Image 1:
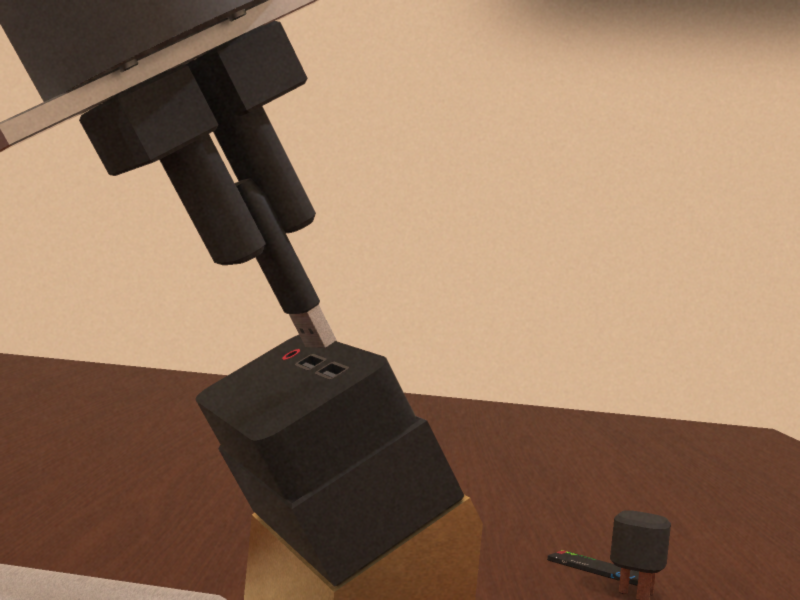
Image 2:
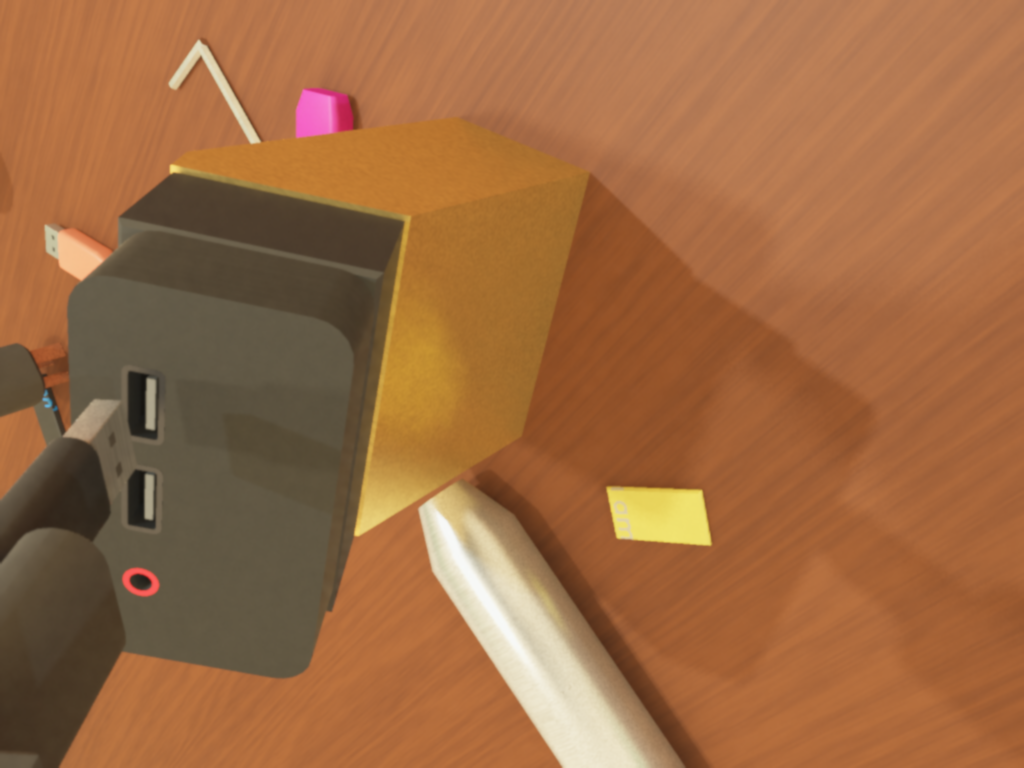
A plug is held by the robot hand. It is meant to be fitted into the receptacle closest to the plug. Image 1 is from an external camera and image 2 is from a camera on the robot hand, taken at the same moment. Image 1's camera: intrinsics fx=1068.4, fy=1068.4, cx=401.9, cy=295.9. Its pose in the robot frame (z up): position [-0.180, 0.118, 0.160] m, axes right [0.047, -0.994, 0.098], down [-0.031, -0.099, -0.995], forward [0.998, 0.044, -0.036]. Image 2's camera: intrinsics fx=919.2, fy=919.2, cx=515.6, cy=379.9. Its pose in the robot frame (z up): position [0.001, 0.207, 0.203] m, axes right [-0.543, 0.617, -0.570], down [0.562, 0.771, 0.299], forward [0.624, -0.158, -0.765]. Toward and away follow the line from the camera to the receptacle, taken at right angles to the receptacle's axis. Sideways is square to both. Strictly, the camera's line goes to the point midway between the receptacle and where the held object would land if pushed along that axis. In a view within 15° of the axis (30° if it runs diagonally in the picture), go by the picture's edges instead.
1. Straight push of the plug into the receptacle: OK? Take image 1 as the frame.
No. Roll the plug 10.6 deg clockwise, as seen from its rear end. Move the plug 0.8 mm left. Then push it straight in.
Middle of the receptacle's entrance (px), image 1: (331, 370)
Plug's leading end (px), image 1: (321, 344)
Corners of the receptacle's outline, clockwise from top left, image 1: (317, 371), (331, 363), (346, 368), (332, 377)
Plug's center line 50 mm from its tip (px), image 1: (240, 188)
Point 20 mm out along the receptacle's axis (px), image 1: (300, 310)
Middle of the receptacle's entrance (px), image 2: (143, 406)
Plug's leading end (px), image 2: (116, 433)
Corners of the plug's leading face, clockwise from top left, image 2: (93, 398), (123, 399), (138, 466), (109, 465)
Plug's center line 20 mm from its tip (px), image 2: (54, 514)
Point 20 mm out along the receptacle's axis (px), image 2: (88, 479)
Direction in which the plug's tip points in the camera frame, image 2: [0.03, -0.49, 0.87]
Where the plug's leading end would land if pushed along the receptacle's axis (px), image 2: (138, 404)
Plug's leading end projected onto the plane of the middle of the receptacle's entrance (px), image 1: (334, 369)
